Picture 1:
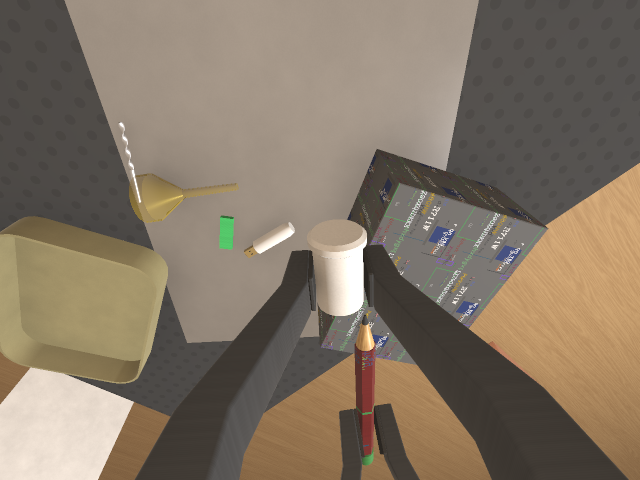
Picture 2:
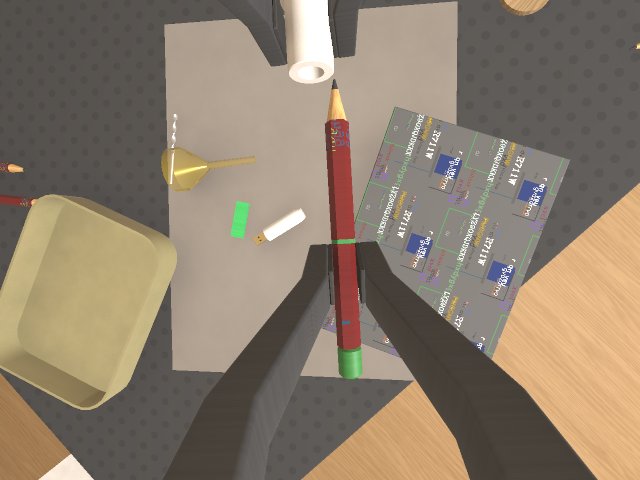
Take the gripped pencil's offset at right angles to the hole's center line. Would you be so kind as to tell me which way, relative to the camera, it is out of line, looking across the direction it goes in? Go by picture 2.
Toward the camera
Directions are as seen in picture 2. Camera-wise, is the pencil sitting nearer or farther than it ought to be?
nearer
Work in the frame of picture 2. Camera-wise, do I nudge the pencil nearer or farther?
farther
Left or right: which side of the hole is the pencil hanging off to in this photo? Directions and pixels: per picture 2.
right
